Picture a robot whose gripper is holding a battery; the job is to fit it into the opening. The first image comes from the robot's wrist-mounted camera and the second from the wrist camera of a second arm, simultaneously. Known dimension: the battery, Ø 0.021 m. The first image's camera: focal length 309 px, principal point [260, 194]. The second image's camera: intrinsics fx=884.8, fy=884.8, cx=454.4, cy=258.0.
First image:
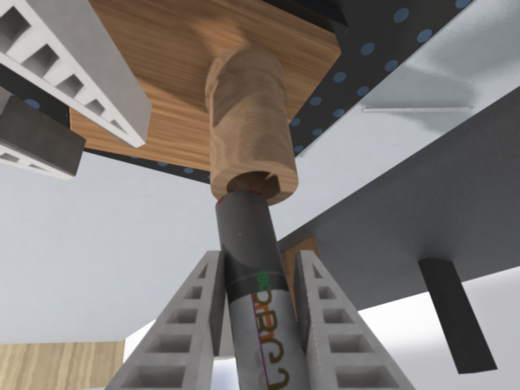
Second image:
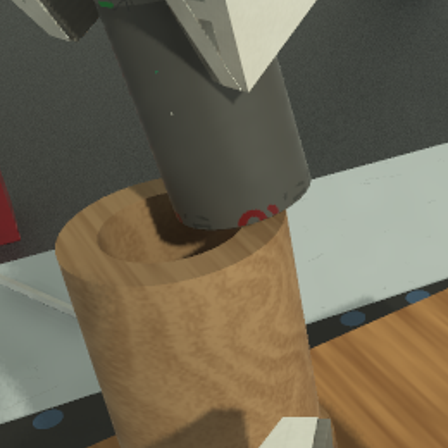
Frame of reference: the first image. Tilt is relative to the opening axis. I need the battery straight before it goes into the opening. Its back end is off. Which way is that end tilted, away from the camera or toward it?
Toward the camera.
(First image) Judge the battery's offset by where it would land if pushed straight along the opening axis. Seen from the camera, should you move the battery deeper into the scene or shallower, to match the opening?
Shallower
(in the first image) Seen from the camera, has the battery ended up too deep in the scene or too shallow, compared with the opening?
Too deep
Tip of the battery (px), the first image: [241, 204]
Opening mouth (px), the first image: [255, 187]
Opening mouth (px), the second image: [173, 223]
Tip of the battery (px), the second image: [244, 196]
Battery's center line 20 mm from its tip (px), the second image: [203, 72]
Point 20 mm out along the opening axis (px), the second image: [141, 97]
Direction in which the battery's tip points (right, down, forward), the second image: [0.16, 0.83, 0.53]
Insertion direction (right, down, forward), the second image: [0.04, 0.84, 0.53]
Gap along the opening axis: 1.3 mm
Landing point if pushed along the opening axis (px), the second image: [245, 203]
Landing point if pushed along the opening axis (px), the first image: [240, 201]
